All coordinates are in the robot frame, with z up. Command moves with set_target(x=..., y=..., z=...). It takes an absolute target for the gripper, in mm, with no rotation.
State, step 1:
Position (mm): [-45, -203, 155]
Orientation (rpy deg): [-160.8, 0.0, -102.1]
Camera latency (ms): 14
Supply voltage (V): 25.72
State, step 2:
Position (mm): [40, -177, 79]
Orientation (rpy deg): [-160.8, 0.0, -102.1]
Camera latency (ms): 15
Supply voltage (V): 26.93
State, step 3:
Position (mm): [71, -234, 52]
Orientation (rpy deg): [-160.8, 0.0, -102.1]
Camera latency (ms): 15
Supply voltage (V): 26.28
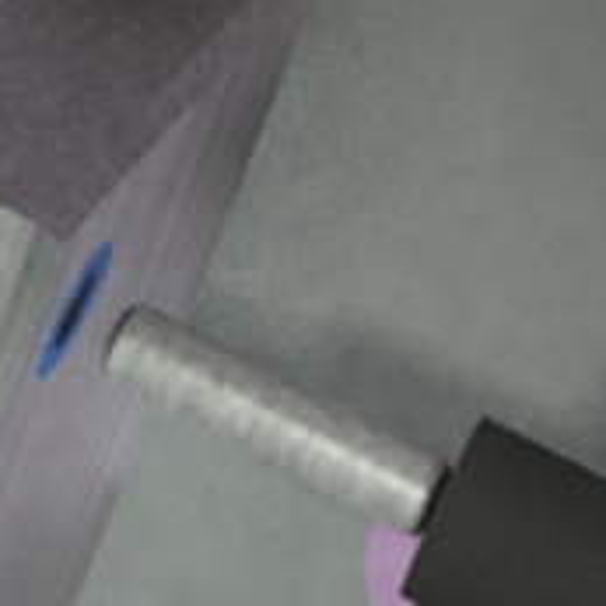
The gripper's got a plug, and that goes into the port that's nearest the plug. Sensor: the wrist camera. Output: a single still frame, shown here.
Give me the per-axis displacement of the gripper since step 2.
[31, -57, -27]
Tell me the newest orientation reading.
[-160.8, 0.0, -102.1]
